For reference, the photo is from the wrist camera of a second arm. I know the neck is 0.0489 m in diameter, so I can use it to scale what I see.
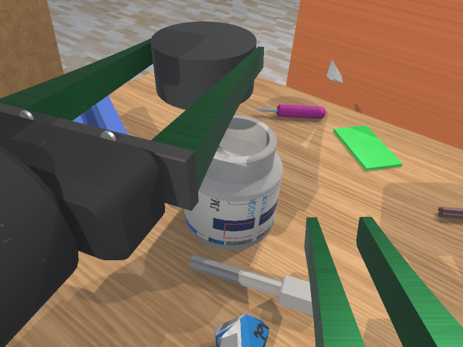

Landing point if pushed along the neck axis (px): (204, 126)

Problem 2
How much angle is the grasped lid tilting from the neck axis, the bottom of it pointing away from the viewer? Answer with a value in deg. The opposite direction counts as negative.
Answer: -0.1
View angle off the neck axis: 56.0 deg
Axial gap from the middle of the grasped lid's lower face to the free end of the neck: 26.0 mm
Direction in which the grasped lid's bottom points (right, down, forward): [-0.02, 0.77, 0.64]
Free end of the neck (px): (235, 135)
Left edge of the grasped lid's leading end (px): (156, 85)

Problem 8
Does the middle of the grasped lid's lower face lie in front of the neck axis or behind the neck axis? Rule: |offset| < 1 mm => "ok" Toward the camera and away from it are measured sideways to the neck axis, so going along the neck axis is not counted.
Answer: Behind

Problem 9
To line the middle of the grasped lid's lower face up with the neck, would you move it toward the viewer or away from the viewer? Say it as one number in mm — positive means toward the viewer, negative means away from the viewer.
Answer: 8.3
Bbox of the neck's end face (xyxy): [195, 114, 275, 160]
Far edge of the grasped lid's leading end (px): (207, 66)
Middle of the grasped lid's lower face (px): (205, 86)
